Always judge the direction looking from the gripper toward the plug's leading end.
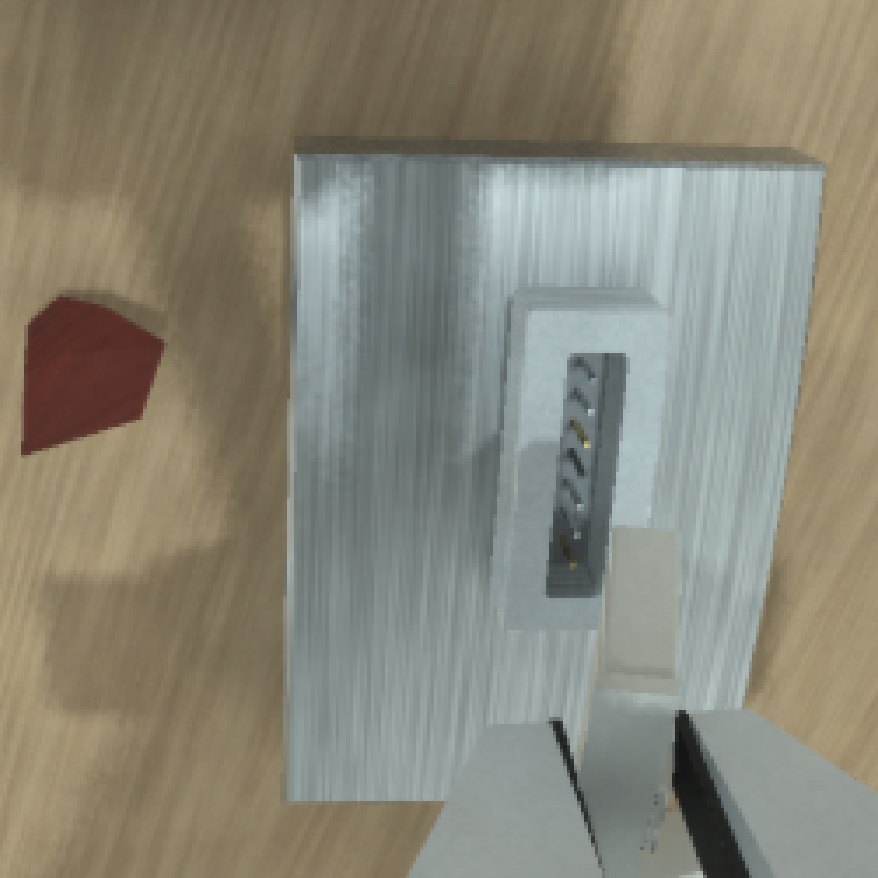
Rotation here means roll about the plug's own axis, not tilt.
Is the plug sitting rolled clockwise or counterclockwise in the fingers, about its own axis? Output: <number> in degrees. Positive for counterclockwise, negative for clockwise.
2
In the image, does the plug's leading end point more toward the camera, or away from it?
Away
